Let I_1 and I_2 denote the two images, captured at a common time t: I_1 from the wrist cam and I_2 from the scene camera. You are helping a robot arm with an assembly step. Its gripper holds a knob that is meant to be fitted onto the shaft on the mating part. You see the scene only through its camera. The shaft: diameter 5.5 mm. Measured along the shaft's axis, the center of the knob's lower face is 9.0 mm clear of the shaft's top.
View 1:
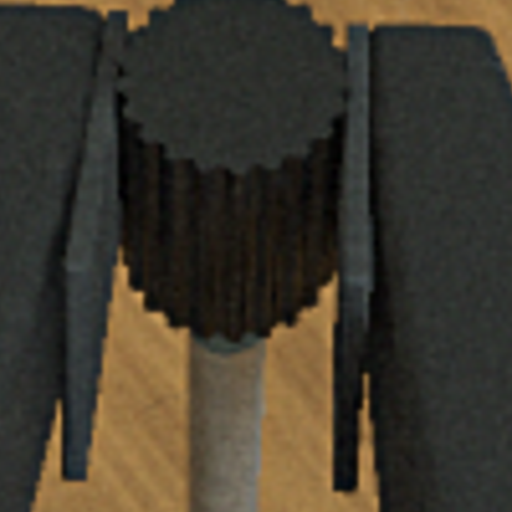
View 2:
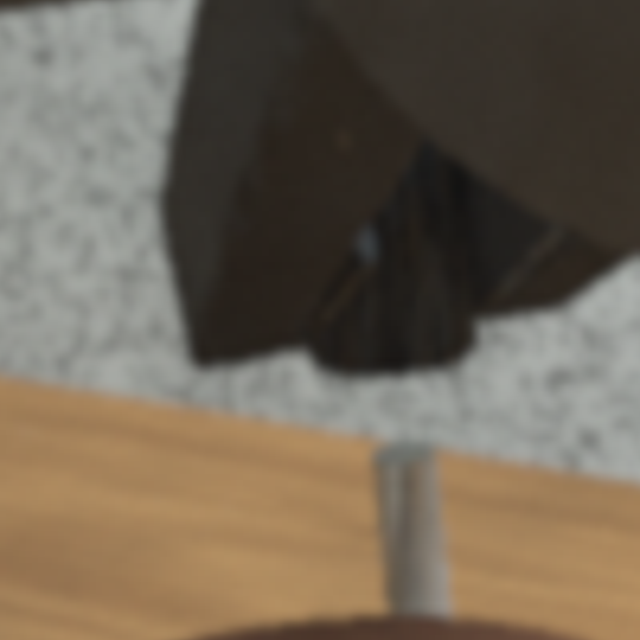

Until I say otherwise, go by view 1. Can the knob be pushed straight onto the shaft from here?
Yes. It's lined up and straight, so guide it straight on.
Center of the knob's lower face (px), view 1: (229, 250)
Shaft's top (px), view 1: (226, 320)
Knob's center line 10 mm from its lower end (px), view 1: (231, 167)
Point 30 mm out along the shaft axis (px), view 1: (233, 66)
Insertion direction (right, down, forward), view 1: [-0.07, 0.53, 0.84]
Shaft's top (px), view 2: (403, 452)
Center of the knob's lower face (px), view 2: (394, 352)
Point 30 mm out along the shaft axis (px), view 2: (371, 114)
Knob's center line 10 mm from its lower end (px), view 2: (384, 240)
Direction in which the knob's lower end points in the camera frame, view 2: [0.07, 0.94, 0.33]
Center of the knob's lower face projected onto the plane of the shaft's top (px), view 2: (404, 451)
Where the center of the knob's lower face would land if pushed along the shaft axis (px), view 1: (227, 320)
